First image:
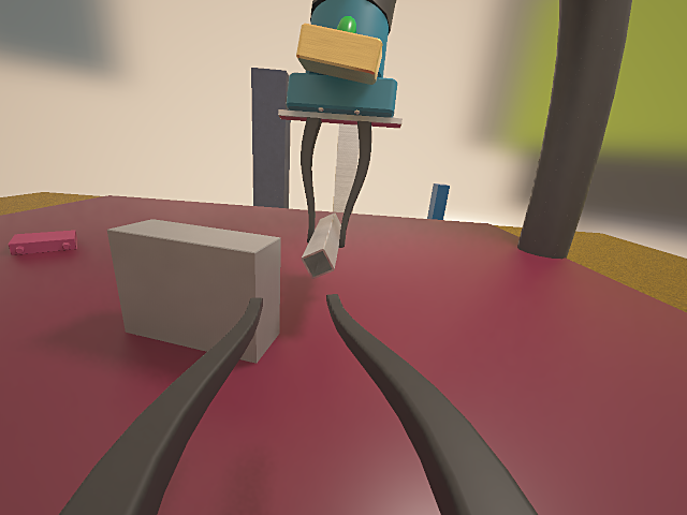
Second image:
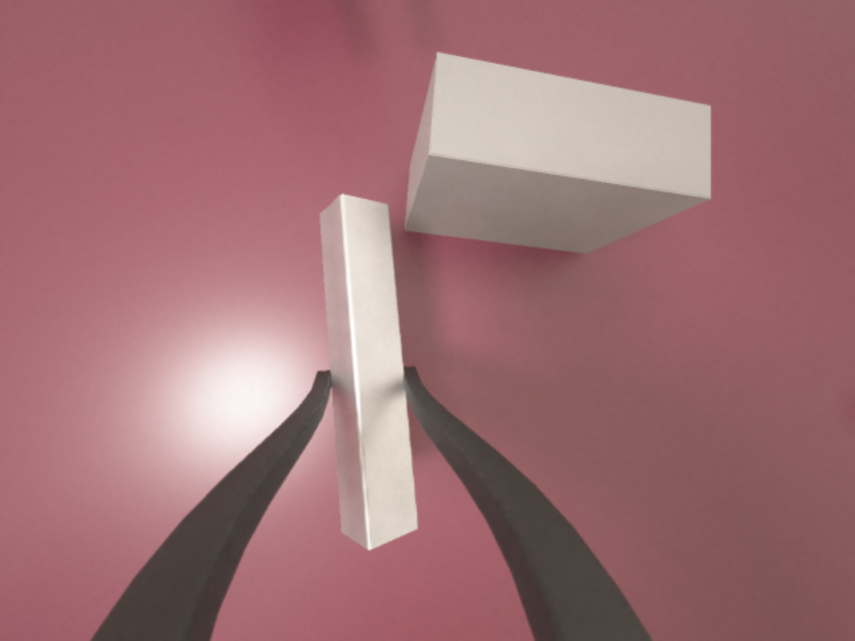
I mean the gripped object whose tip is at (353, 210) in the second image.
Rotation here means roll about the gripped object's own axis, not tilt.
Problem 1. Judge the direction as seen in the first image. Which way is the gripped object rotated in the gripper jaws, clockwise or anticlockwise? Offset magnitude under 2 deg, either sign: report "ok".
Anticlockwise

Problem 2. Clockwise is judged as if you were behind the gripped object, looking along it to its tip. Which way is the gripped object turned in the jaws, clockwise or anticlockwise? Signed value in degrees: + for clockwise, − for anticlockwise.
30

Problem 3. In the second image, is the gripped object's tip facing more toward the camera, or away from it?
Away

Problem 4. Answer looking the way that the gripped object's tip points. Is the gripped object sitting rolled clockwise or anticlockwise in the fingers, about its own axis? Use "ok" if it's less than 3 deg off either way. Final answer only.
Clockwise

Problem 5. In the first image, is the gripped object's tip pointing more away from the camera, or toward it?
Toward

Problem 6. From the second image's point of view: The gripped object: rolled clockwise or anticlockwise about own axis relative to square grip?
Clockwise
